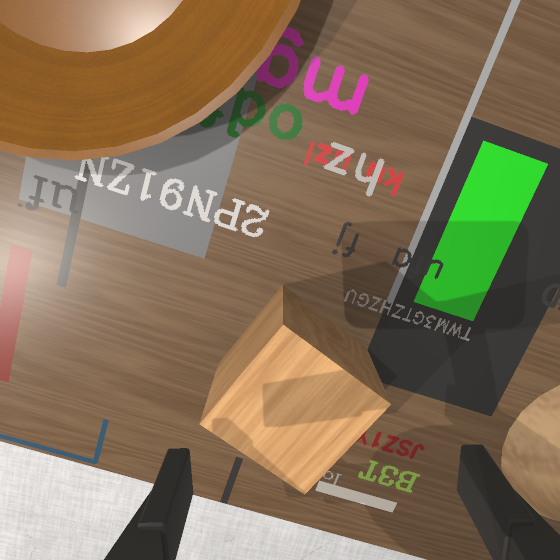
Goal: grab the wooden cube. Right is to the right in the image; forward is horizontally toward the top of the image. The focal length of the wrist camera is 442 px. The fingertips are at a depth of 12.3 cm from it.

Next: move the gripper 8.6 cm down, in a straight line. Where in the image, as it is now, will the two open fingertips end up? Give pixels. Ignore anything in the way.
(228, 345) and (387, 343)

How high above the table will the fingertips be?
-1.3 cm

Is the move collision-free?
No.

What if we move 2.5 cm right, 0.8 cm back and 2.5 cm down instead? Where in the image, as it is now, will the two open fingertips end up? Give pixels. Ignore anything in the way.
(282, 440) and (501, 437)

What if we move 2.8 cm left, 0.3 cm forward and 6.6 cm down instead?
(157, 358) and (332, 356)

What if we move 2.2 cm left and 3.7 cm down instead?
(152, 400) and (357, 397)

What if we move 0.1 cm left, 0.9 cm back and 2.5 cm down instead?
(205, 443) and (423, 440)

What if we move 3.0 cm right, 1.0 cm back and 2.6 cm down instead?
(295, 445) and (513, 442)

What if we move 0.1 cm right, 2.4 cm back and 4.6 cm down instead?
(220, 441) and (408, 438)

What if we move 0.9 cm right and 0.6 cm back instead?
(225, 487) and (488, 484)
